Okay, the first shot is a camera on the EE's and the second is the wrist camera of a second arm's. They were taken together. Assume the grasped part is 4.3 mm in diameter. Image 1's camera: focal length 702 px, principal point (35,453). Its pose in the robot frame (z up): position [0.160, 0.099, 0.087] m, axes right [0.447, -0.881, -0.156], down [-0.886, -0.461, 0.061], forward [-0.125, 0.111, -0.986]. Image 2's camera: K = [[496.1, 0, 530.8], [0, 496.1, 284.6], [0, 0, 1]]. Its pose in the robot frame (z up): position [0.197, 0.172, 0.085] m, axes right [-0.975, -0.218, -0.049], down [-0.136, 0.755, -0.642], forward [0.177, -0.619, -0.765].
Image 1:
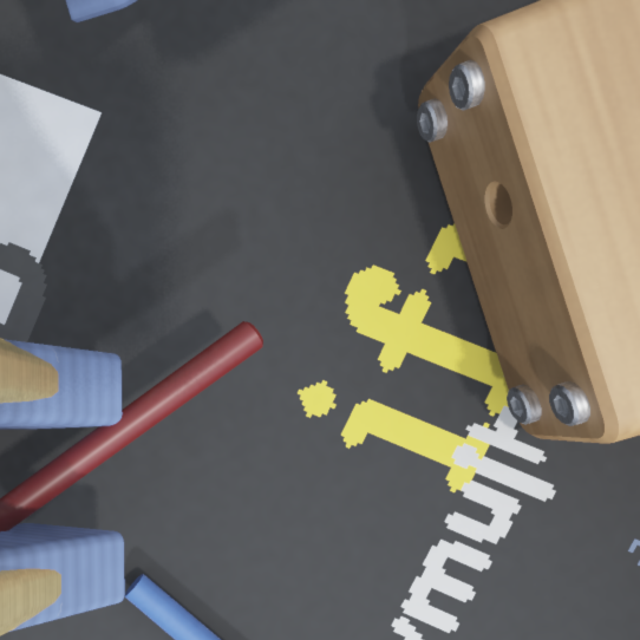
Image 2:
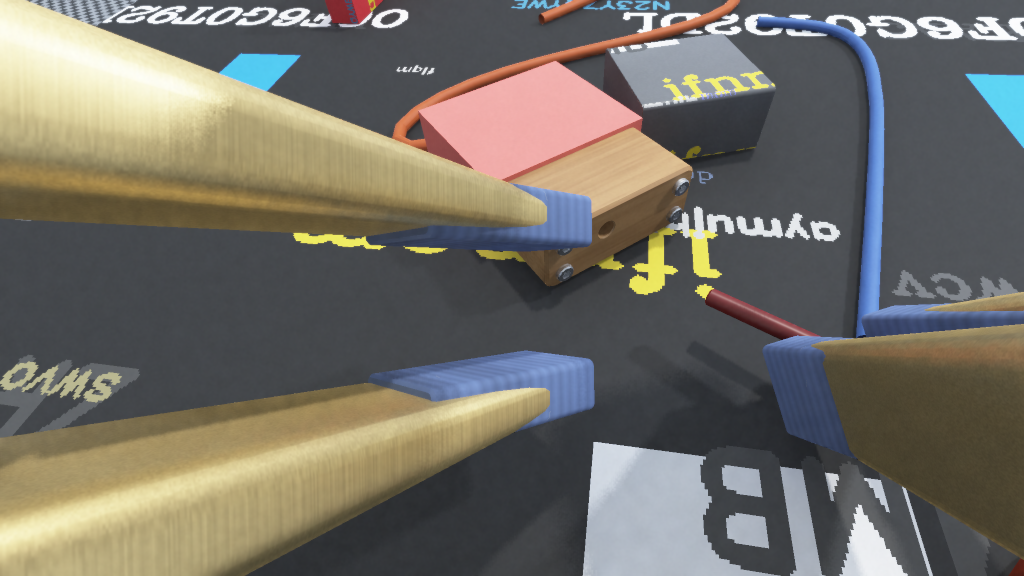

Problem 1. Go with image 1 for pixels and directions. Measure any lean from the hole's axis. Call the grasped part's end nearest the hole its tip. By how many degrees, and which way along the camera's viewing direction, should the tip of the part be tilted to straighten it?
5° toward the camera

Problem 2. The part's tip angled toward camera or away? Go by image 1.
away
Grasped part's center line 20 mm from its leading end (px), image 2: (793,334)
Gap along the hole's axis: 32.3 mm
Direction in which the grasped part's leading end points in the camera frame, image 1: [0.80, -0.59, -0.10]
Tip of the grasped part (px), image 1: (255,332)
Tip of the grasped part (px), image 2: (708,295)
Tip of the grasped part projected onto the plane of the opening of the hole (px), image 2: (621,221)
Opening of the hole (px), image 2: (606,229)

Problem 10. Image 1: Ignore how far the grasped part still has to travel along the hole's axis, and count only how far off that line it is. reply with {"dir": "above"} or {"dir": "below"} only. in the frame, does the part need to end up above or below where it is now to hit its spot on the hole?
{"dir": "above"}

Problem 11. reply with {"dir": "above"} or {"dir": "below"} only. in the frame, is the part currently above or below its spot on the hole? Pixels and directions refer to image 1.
{"dir": "below"}
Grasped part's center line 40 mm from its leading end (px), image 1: (13,508)

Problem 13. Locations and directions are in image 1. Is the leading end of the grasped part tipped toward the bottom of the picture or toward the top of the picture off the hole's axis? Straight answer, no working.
Up

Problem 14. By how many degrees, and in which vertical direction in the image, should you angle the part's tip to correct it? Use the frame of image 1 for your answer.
18° down
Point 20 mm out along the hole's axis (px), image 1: (336,262)
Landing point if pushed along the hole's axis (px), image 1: (512,245)
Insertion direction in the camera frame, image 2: [-0.54, -0.63, 0.56]
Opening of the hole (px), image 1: (498,205)
